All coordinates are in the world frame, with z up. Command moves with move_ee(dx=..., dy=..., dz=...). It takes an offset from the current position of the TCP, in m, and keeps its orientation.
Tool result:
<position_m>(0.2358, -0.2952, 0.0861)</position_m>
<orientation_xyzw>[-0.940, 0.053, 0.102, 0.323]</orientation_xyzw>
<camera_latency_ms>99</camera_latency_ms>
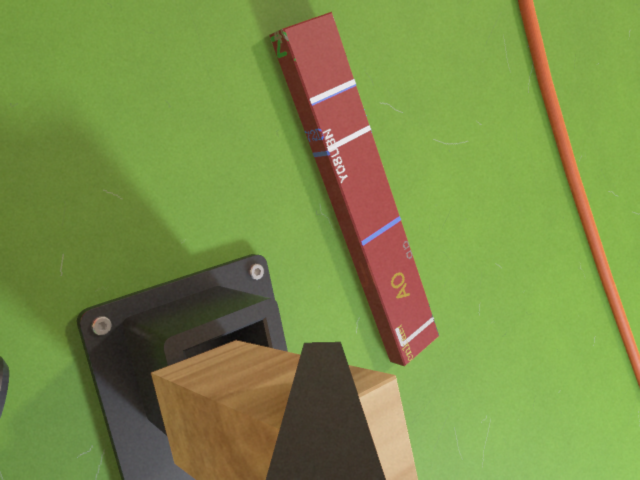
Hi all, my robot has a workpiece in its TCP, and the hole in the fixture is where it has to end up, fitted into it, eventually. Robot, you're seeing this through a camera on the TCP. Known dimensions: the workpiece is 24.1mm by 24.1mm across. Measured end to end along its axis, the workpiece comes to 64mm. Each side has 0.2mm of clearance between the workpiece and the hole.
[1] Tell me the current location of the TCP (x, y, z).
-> (0.2358, -0.2952, 0.0861)
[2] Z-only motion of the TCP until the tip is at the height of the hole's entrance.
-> move_ee(dx=0.0000, dy=0.0000, dz=-0.0024)
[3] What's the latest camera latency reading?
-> 99 ms
